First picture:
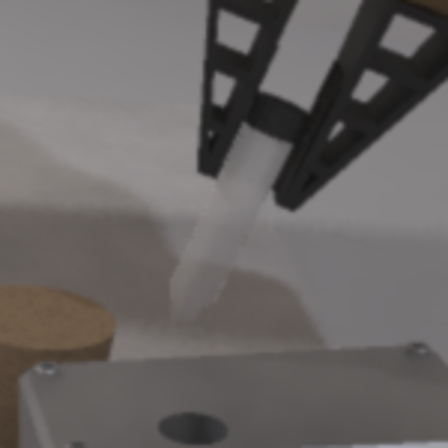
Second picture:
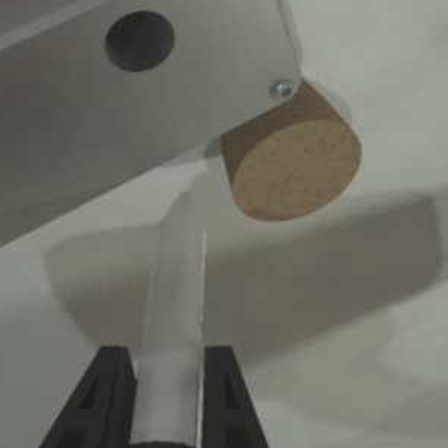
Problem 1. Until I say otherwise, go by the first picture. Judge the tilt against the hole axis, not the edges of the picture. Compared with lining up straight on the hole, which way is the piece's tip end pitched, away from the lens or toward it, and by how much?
Toward the lens, 5°
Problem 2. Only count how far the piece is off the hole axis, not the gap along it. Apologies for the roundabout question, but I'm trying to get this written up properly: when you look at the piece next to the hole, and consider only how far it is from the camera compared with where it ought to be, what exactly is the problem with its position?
It's too far from the camera
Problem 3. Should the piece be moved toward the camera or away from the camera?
toward the camera
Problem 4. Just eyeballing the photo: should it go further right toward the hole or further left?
It should go further right.
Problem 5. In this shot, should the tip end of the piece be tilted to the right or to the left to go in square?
It should be tilted to the right.
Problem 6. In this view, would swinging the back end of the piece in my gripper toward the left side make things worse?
No
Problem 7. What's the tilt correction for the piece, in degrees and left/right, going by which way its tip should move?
21° right
